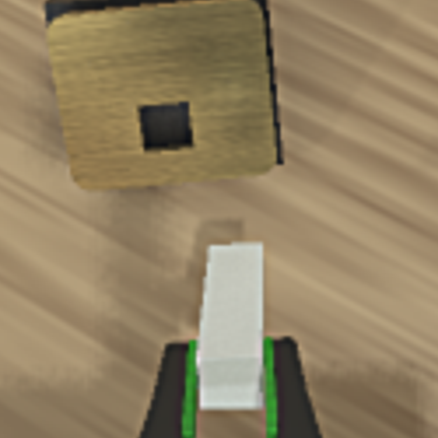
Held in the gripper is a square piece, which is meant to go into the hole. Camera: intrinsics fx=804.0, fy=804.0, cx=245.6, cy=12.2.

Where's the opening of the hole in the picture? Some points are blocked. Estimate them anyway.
(165, 127)
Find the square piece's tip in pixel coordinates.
(237, 266)
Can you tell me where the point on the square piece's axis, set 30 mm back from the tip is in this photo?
(231, 372)
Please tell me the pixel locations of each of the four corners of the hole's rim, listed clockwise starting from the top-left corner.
(136, 106), (188, 101), (194, 148), (143, 153)
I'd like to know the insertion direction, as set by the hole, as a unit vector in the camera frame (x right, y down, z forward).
[-0.01, -0.29, 0.96]
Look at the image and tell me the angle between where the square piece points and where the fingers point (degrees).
3°
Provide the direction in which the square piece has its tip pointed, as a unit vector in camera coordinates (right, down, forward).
[0.03, -0.32, 0.95]
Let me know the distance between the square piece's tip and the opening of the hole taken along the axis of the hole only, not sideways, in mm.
35.4 mm
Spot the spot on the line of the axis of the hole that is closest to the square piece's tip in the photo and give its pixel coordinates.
(151, 201)
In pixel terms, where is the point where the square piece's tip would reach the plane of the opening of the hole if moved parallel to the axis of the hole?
(237, 183)
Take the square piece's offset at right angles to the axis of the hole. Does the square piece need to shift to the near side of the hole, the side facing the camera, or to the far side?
near
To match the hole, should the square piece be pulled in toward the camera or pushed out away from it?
Pulled in
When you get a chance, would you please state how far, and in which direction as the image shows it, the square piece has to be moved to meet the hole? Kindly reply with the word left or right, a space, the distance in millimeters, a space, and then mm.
left 19.1 mm
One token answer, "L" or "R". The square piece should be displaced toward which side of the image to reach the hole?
L
